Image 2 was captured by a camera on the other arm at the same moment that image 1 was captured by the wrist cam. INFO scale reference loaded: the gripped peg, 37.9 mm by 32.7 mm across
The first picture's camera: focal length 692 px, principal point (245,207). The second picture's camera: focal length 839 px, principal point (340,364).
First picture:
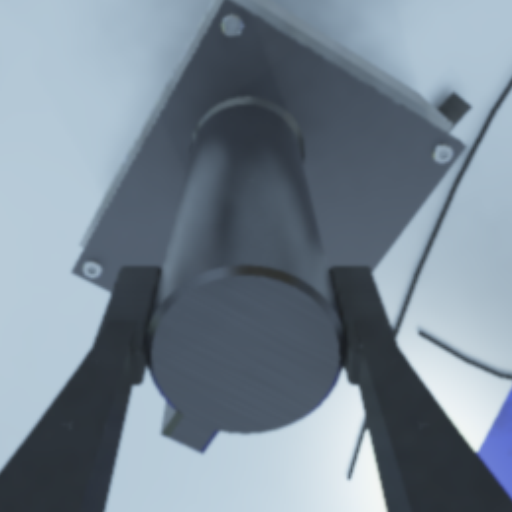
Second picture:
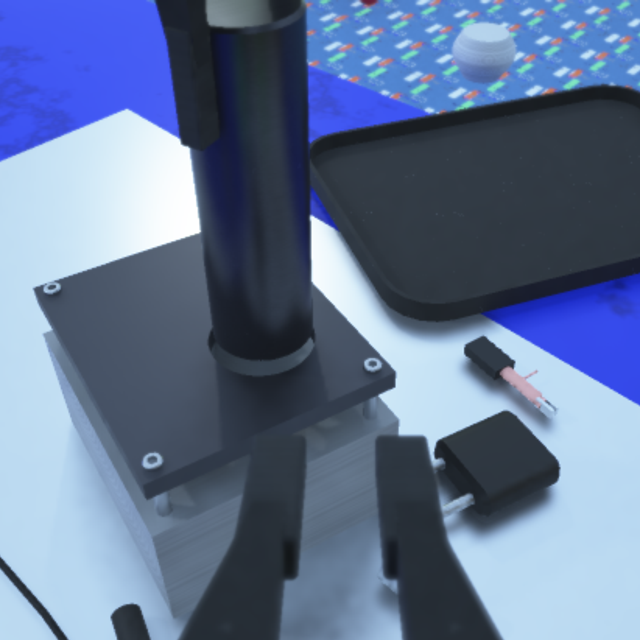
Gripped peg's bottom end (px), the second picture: (263,329)
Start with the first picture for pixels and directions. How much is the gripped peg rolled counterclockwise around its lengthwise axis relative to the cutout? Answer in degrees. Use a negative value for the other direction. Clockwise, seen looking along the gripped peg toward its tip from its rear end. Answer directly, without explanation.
0.0
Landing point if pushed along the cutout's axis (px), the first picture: (245,152)
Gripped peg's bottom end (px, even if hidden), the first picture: (245,156)
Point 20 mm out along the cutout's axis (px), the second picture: (257,291)
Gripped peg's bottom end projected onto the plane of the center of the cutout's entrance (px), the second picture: (264,336)
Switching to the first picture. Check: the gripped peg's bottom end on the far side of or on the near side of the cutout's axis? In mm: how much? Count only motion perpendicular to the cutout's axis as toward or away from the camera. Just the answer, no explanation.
0.4 mm to the near side
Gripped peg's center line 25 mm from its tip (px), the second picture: (258,268)
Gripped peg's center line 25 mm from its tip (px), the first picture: (245,184)
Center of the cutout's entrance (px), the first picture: (247,153)
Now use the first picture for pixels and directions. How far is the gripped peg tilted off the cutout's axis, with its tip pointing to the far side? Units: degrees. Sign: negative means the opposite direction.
0.0
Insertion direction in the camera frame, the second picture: [0.00, 0.71, 0.70]
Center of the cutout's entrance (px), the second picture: (261,337)
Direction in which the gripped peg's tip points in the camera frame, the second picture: [-0.01, 0.72, 0.70]
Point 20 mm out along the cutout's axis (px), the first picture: (248,175)
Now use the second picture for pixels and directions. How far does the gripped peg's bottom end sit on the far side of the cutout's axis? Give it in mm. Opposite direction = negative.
0.4
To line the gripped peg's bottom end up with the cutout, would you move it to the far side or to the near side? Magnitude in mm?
0.4 mm to the near side
